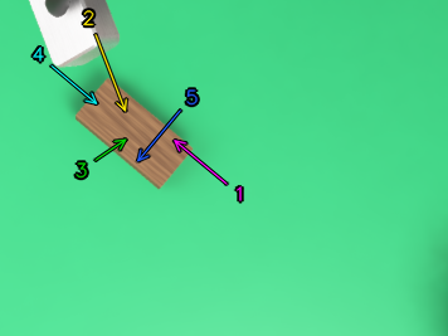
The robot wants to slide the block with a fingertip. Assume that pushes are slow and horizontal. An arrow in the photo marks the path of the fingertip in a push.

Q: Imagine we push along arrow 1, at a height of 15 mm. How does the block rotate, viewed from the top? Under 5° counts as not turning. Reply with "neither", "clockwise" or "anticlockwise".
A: anticlockwise
